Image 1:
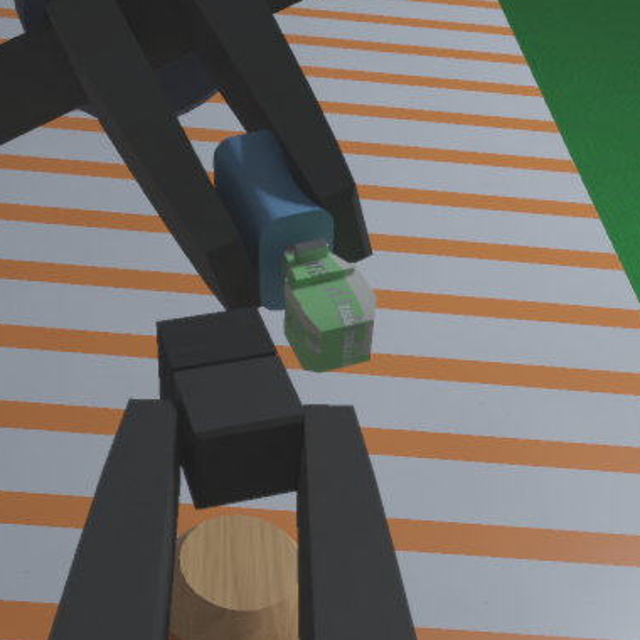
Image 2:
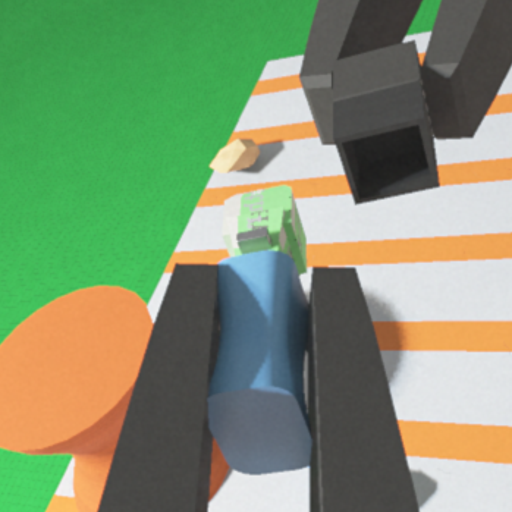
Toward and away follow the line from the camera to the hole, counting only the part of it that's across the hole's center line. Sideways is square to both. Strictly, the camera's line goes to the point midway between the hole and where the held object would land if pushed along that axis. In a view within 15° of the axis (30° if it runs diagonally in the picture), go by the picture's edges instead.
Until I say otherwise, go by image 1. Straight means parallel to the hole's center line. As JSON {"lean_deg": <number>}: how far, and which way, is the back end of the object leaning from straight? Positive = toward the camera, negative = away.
{"lean_deg": 2}
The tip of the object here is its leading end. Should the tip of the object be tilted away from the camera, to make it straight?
No
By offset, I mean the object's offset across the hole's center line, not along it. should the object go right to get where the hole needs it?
no
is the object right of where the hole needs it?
yes
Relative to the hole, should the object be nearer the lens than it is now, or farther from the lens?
Nearer
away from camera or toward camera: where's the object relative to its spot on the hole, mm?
away from camera, 13 mm
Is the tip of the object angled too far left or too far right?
Too far right
